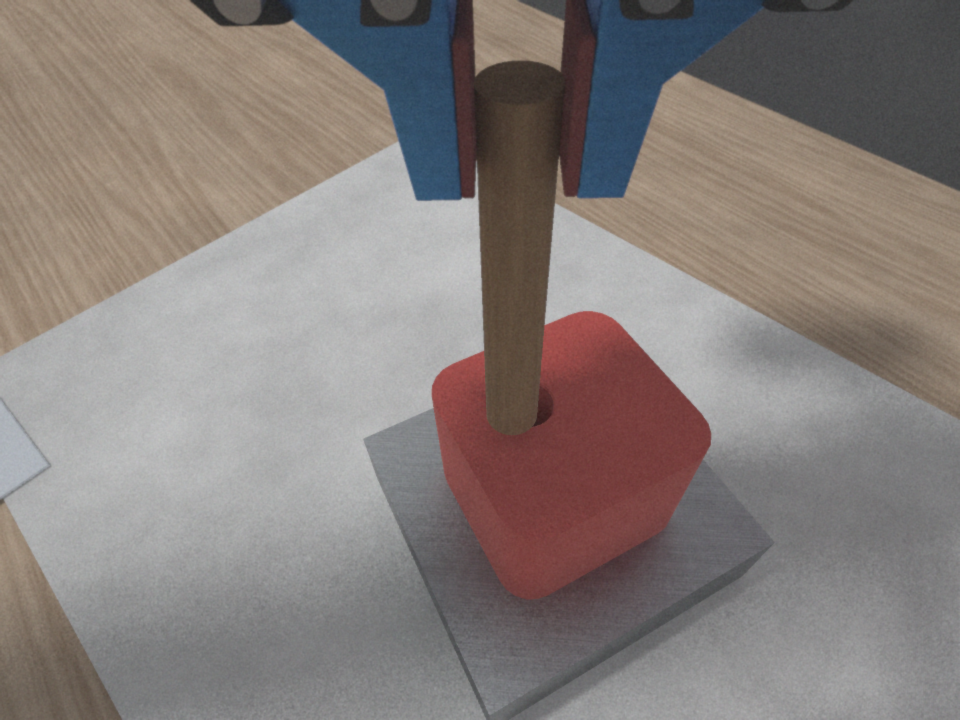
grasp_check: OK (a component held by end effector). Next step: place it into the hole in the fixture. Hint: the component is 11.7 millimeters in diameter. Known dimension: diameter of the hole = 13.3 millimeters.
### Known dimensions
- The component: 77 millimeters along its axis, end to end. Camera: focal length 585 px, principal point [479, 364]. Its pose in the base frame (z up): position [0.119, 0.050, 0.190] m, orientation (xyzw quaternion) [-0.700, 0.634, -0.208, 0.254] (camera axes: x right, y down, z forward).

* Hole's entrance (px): [526, 403]
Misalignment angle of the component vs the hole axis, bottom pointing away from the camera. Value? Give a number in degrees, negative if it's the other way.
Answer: 0
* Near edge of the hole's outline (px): [526, 426]
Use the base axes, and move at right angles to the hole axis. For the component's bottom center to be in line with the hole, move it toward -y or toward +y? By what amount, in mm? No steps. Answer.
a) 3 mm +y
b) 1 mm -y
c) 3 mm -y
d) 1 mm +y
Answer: c
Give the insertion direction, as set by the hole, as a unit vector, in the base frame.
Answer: [0.00, 0.00, -1.00]
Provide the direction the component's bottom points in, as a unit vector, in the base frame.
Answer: [0.00, 0.00, -1.00]
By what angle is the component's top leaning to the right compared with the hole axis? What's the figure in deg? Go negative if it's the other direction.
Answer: 0
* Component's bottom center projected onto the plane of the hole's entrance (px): [511, 429]
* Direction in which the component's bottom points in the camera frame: [0.03, 0.62, 0.79]
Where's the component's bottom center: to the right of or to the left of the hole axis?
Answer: Left
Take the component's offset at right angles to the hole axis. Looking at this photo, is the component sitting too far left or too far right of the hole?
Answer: It's sitting too far left.
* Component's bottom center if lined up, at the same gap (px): [527, 387]
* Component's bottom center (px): [511, 413]
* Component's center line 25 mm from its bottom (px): [513, 343]
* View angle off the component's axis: 33°
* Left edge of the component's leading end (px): [486, 412]
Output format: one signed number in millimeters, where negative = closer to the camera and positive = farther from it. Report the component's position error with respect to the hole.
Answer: -8
